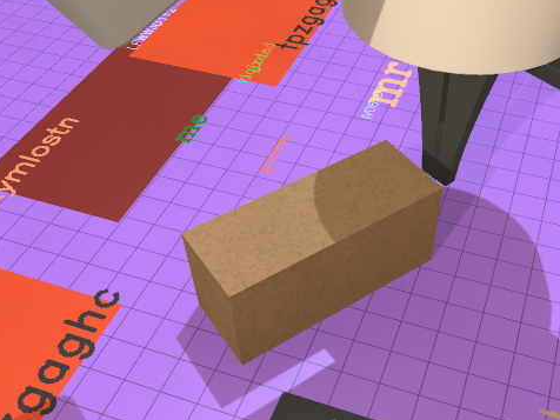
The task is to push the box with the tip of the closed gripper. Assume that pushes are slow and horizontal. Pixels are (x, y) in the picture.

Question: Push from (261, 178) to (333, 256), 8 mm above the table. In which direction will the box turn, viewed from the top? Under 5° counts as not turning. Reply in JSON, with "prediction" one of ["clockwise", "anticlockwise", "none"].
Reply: {"prediction": "clockwise"}
